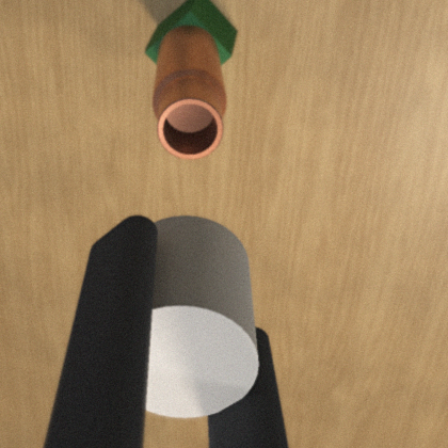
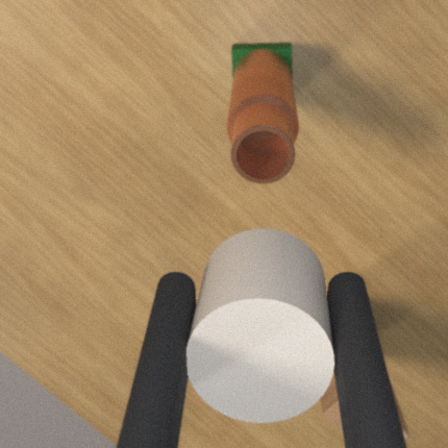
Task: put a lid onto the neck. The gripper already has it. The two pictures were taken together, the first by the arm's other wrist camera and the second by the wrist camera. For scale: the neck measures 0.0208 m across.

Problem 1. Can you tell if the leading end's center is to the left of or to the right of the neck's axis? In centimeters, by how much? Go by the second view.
Right, 0.01 cm
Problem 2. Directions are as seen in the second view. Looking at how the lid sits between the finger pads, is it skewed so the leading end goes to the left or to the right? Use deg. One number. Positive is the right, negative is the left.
2
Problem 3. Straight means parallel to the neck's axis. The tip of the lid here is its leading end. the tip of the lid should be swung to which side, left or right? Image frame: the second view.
left
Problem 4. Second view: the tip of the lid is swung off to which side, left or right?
right
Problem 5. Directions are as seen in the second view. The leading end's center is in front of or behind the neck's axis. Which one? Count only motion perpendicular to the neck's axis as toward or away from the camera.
In front
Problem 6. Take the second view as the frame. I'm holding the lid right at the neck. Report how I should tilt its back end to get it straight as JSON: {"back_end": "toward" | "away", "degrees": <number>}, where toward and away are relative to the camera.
{"back_end": "away", "degrees": 4}
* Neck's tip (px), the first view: (190, 129)
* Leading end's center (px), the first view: (186, 267)
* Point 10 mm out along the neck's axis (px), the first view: (190, 142)
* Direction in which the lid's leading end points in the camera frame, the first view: [0.03, -0.47, 0.88]
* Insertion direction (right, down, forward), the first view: [0.00, -0.40, 0.91]
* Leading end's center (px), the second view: (264, 283)
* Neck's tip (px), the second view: (262, 155)
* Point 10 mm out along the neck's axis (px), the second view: (263, 168)
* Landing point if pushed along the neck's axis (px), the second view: (263, 149)
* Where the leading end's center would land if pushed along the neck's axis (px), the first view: (185, 133)
